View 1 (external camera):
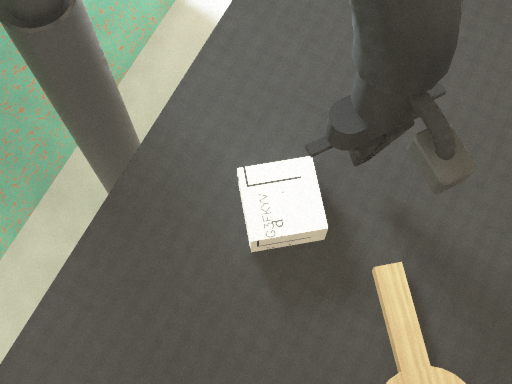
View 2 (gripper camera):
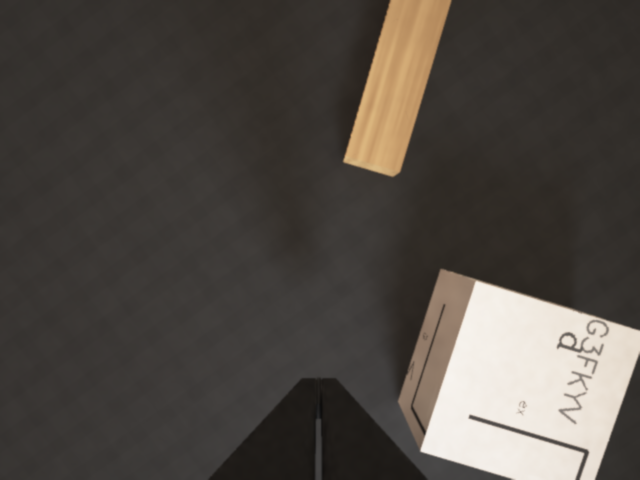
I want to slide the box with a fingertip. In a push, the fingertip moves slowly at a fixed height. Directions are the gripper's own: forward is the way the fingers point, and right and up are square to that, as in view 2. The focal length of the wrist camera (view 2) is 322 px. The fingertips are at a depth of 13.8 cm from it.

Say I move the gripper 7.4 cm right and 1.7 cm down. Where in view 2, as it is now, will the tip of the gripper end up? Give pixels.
[490, 424]

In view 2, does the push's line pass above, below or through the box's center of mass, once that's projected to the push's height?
Below it

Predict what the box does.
It slides, and turns counterclockwise by about 30° (seen from above).

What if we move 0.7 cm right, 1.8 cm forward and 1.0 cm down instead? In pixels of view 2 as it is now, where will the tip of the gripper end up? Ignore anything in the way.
[333, 385]
